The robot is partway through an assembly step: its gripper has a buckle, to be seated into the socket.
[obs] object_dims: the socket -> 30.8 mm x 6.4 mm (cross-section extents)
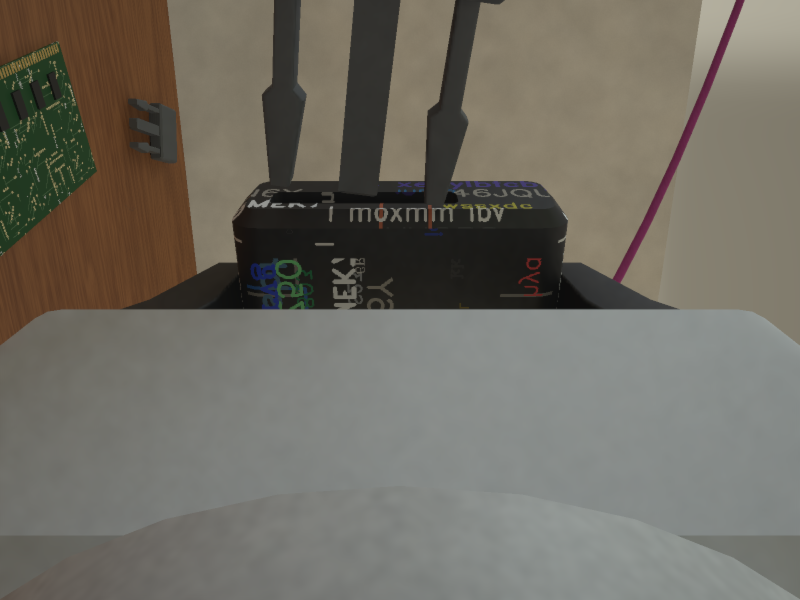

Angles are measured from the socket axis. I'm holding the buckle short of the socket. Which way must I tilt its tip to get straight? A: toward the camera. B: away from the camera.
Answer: A
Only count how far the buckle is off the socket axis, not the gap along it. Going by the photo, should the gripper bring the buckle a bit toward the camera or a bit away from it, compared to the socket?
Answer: A bit away from the camera, 6.3 mm.
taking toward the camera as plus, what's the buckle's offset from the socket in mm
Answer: +6.3 mm
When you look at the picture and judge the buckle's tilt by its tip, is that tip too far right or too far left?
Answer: The tip is too far left.
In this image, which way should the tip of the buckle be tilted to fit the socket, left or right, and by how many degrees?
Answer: Right, 7.2 degrees
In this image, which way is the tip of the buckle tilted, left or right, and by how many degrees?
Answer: Left, 7.2 degrees
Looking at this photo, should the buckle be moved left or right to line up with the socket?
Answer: It should be moved right.
